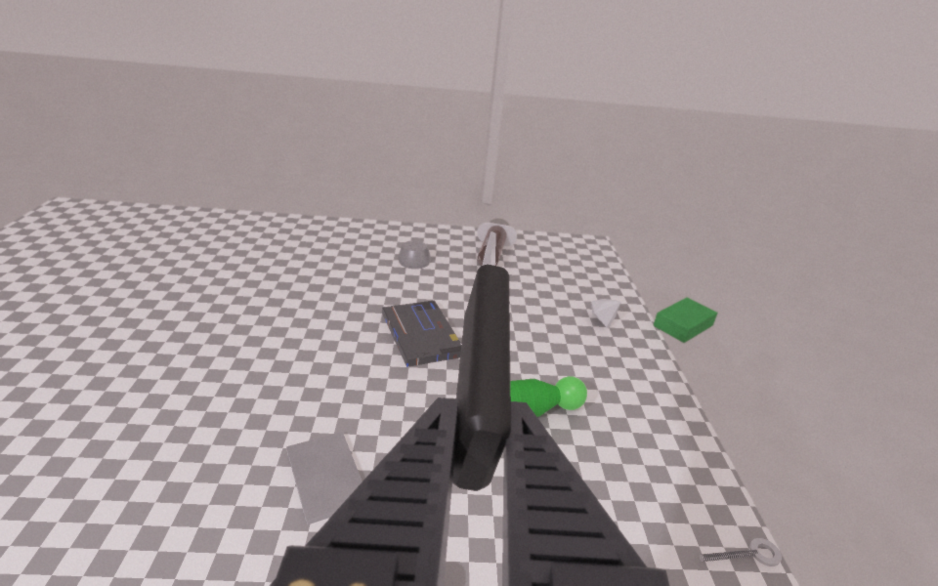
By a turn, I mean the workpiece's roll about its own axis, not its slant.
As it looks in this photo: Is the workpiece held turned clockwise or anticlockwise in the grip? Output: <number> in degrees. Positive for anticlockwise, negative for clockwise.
-12
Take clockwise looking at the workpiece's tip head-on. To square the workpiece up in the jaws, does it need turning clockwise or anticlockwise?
clockwise
